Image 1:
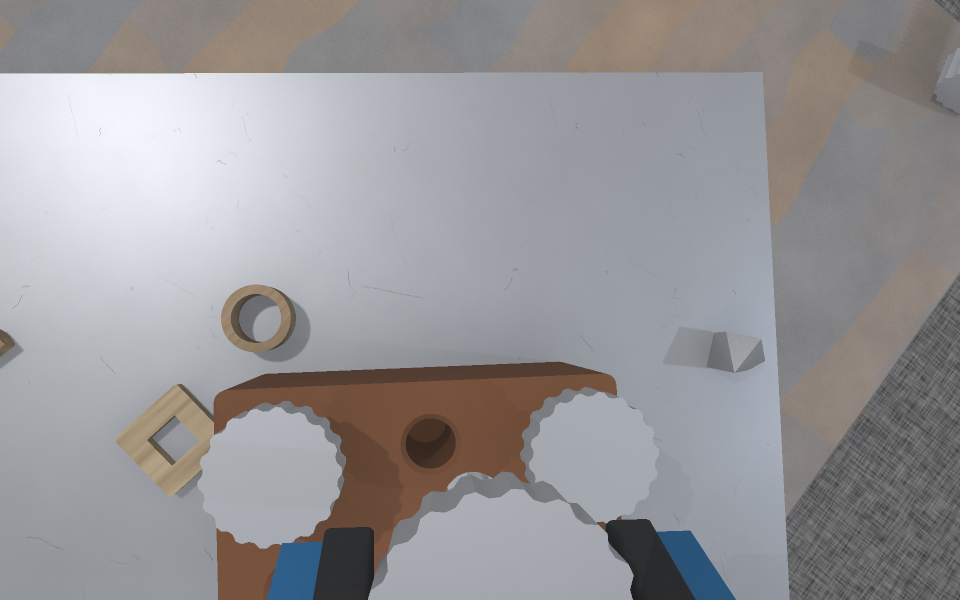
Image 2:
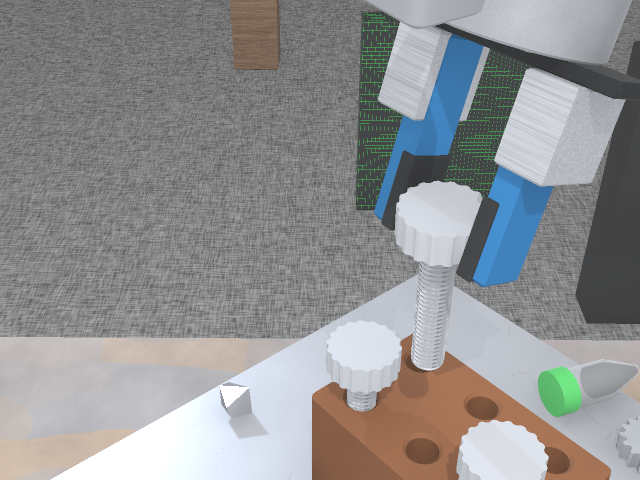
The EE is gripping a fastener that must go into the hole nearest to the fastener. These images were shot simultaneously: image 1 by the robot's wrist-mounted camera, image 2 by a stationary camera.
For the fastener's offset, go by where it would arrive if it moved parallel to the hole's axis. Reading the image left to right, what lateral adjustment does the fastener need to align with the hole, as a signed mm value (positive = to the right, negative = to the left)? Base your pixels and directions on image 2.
+2 mm

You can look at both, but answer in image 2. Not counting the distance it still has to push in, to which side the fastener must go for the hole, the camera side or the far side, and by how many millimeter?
To the camera side, 10 mm.

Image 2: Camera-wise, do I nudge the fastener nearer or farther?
nearer

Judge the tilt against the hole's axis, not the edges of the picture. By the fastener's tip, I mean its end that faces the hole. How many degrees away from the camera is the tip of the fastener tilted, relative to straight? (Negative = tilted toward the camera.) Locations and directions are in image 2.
5°

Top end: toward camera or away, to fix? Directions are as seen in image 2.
away
